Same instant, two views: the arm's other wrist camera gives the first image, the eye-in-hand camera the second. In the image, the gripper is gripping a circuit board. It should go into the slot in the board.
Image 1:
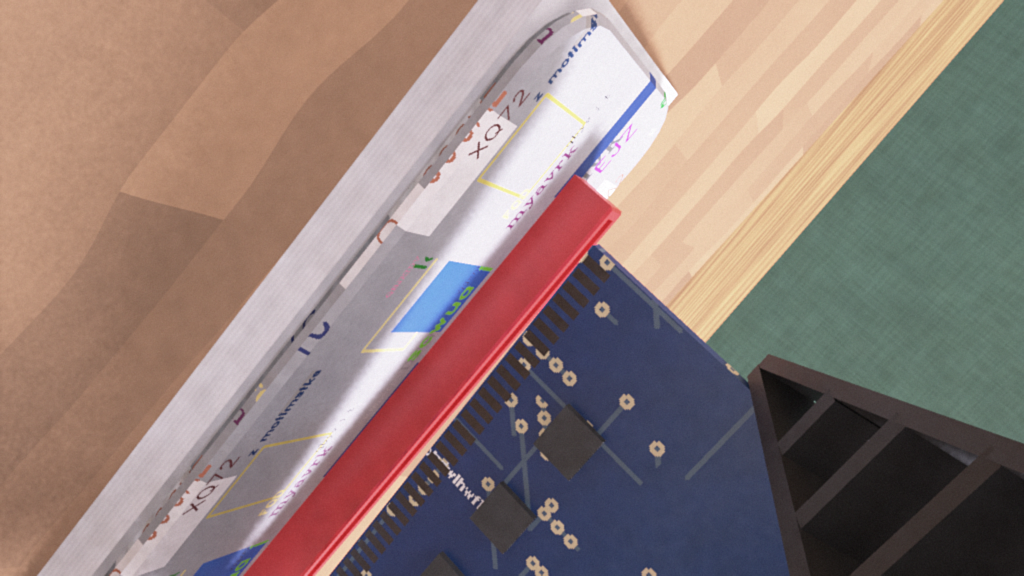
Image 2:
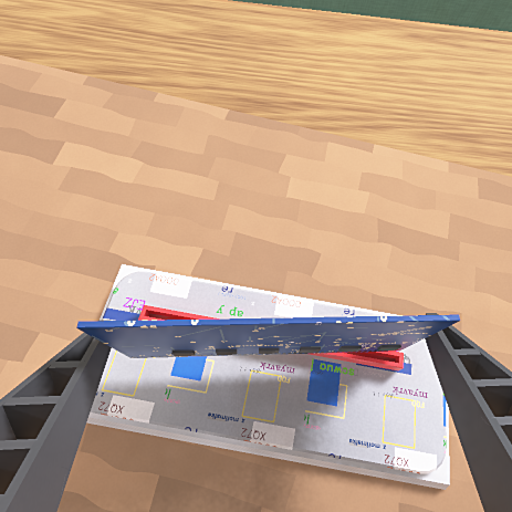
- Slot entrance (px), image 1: (386, 485)
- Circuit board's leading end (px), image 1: (379, 514)
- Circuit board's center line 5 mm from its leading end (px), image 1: (403, 541)
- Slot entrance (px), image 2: (271, 336)
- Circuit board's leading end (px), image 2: (270, 352)
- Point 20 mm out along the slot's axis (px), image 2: (273, 325)
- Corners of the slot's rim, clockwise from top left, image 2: (150, 310), (395, 355), (394, 362), (148, 316)
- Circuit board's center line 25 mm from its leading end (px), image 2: (273, 340)
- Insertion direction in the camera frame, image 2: [-0.09, 0.51, 0.86]
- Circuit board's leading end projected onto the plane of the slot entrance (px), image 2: (270, 353)
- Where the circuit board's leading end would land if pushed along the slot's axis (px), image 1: (362, 495)
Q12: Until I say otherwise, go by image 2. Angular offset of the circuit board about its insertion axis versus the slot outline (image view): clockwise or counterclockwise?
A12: counterclockwise
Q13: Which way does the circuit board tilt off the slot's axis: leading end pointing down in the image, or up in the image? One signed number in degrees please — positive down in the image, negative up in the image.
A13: 0
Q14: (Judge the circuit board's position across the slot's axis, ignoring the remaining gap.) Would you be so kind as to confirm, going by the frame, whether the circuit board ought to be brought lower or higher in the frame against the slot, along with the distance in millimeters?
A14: Higher, 6.3 mm
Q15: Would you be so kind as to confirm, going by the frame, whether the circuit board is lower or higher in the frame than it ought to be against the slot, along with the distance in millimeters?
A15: Lower, 6.3 mm
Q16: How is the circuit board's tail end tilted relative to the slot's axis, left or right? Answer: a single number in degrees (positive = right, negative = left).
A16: 1
